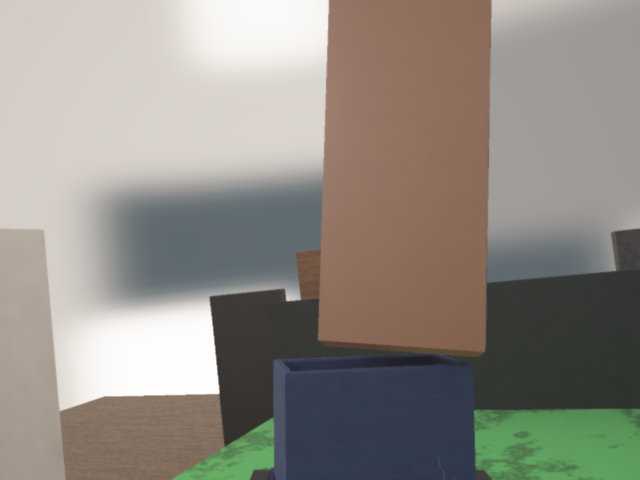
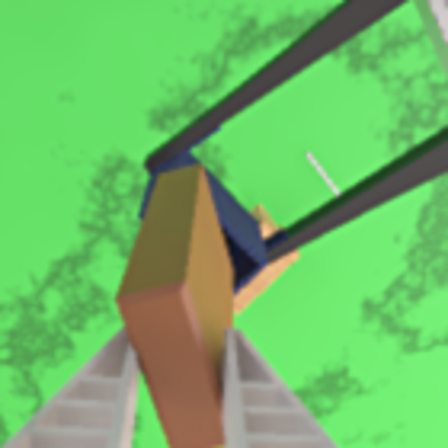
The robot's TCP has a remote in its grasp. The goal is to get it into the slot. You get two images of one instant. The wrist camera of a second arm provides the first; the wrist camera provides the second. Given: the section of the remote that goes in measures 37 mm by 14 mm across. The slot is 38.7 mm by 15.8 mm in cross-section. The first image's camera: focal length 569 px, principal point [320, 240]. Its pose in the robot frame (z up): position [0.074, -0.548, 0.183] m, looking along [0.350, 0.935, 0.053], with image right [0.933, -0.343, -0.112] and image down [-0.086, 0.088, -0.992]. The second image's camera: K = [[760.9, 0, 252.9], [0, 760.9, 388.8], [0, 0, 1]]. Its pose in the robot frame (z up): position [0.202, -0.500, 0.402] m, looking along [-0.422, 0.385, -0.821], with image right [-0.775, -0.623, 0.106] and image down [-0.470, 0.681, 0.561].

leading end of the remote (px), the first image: [402, 348]
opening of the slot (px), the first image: [369, 361]
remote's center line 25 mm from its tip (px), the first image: [405, 241]
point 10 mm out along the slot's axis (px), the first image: [368, 319]
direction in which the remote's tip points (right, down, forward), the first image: [-0.03, 1.00, -0.05]
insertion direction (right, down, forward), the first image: [0.01, 1.00, -0.06]
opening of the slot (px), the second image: [204, 241]
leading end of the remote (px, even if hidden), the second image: [197, 222]
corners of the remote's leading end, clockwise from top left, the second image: [165, 176], [198, 167], [227, 266], [195, 274]
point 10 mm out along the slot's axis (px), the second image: [203, 251]
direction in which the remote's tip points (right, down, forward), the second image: [-0.03, -0.46, 0.89]
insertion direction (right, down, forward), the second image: [-0.05, -0.49, 0.87]
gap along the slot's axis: 3 mm
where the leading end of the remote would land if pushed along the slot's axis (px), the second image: [197, 219]
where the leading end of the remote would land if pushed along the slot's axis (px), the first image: [402, 362]

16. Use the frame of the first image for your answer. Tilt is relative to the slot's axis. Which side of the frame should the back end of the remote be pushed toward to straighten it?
Left

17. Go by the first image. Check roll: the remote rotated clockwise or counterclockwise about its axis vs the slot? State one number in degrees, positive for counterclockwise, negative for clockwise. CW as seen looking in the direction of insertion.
-29

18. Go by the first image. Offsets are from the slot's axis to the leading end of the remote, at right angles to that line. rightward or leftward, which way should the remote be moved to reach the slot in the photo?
leftward

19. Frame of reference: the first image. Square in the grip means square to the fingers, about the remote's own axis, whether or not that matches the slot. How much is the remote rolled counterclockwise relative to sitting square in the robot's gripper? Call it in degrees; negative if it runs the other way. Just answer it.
+19

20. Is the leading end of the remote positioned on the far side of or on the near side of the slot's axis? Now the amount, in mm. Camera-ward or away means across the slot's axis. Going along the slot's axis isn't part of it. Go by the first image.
1 mm to the near side

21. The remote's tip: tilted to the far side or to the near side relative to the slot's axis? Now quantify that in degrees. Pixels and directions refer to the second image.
2 degrees to the far side
